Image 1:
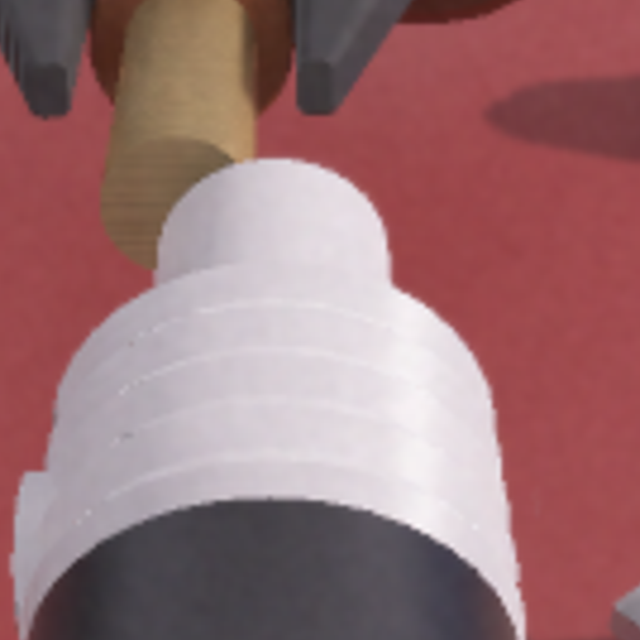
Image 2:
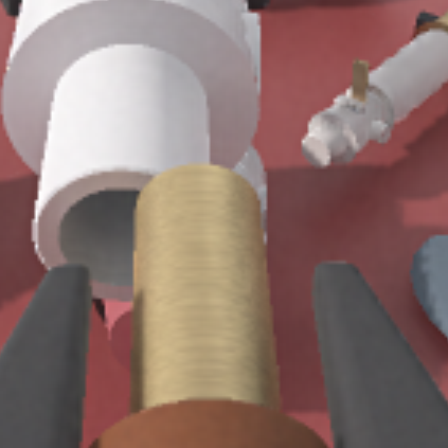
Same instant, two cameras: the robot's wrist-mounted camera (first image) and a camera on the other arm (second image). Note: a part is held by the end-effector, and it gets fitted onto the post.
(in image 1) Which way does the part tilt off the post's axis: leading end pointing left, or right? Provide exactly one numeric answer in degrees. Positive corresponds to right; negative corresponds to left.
0
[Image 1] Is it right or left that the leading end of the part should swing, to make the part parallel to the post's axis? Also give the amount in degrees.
0°
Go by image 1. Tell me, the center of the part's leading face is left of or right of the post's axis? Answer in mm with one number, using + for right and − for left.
7.2
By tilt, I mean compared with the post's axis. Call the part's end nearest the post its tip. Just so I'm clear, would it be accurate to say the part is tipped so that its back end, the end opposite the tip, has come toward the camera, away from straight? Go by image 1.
No
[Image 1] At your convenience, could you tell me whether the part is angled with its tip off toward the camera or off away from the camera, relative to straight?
Toward
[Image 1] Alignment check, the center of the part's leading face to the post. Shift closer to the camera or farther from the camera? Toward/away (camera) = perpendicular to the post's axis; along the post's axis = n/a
Closer
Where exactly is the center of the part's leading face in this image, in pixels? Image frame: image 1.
[272, 258]
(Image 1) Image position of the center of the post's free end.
[176, 207]
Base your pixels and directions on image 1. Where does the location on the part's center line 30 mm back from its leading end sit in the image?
[271, 543]
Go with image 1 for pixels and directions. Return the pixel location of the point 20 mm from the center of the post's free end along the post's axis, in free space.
[162, 368]
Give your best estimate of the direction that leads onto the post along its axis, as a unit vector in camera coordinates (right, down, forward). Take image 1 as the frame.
[0.04, -0.66, 0.75]
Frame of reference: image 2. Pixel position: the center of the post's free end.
[198, 211]
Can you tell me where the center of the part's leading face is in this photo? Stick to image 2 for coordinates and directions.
[123, 239]
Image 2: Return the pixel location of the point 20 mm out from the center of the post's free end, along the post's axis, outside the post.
[193, 81]
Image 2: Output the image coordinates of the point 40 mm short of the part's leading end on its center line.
[135, 24]
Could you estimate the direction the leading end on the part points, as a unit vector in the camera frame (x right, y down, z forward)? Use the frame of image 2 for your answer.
[-0.01, 0.59, -0.80]
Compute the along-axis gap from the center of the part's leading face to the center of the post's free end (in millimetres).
0.5 mm
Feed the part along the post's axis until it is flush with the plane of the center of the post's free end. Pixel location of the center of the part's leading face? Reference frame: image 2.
[123, 243]
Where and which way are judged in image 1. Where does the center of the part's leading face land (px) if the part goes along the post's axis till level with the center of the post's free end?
[272, 254]
